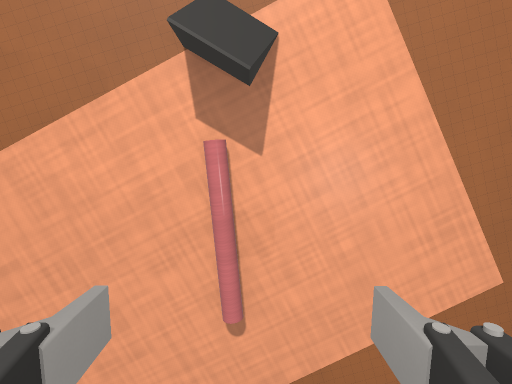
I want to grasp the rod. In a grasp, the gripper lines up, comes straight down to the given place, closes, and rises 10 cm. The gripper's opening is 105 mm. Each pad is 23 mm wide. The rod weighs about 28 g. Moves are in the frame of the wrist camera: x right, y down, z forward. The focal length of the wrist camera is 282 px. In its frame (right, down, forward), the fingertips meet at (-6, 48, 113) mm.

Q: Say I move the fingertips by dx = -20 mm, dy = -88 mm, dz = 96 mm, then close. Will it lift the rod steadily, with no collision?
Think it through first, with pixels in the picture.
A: Open fingertips: (150, 137) and (292, 138)
Their height above the table: 6 mm
Way in: clear.
The fingers overlap it by 10 mm from their tips.
Width at the pads: 16 mm
Once gripped, the pads press on it head-on.
Weight: about 28 g
Center of mass: (224, 232), 67 mm horizontally from the middle of where it's gripped
The pads can hold that.
Answer: Yes.

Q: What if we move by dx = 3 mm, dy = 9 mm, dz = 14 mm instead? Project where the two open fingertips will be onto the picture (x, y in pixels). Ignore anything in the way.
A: (134, 318) and (366, 318)

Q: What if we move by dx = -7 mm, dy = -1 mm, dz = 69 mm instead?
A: (154, 265) and (316, 265)

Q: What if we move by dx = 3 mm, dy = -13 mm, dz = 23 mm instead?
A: (142, 263) and (359, 264)

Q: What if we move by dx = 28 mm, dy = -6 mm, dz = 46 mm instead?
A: (202, 266) and (389, 267)

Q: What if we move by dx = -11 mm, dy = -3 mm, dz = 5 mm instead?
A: (90, 299) and (341, 300)

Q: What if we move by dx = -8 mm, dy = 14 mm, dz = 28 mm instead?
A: (123, 317) and (333, 317)

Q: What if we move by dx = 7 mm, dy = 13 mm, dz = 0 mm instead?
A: (126, 344) and (388, 343)
